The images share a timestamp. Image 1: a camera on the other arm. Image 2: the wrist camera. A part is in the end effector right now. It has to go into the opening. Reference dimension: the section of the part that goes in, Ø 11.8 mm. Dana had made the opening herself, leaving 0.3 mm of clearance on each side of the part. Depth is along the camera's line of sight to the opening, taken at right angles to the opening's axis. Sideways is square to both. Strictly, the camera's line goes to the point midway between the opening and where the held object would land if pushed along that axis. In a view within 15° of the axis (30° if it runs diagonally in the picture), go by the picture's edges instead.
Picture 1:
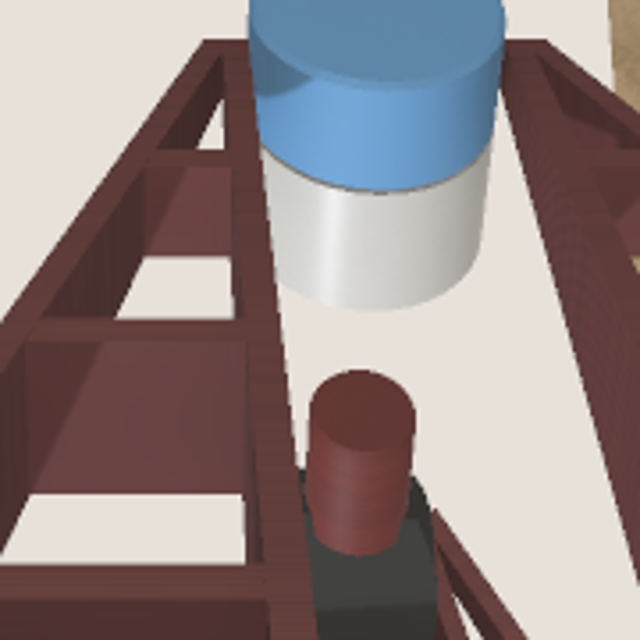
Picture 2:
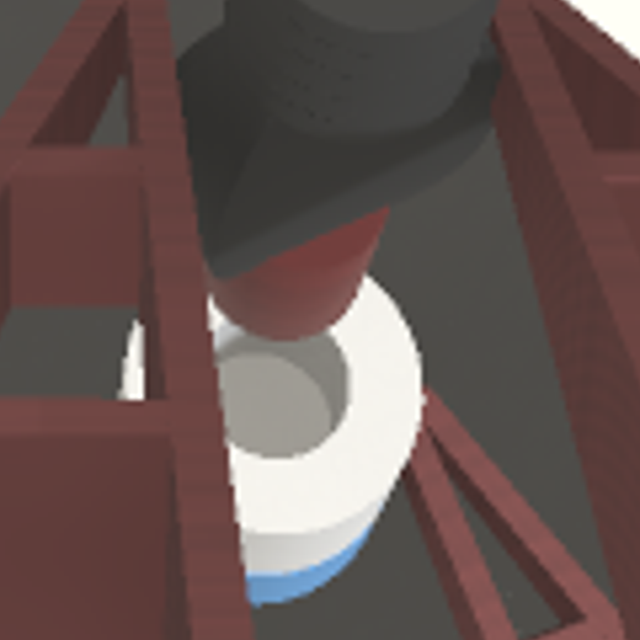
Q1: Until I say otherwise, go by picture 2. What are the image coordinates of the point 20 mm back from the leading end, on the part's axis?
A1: (307, 167)

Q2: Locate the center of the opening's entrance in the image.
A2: (273, 381)

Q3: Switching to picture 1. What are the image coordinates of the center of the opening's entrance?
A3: (361, 222)

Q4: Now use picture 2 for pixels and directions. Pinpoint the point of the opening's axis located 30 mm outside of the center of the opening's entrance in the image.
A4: (311, 266)

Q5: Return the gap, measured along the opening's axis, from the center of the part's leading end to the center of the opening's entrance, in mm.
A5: 29

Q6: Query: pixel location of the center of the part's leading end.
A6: (279, 262)

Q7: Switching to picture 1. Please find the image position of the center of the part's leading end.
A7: (362, 409)

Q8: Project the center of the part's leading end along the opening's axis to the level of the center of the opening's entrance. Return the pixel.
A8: (377, 212)

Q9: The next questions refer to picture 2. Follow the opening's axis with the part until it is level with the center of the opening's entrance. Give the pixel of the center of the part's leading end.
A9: (246, 373)

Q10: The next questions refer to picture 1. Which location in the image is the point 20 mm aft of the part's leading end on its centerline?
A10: (353, 528)

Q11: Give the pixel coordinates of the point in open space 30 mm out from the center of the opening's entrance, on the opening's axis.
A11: (347, 424)
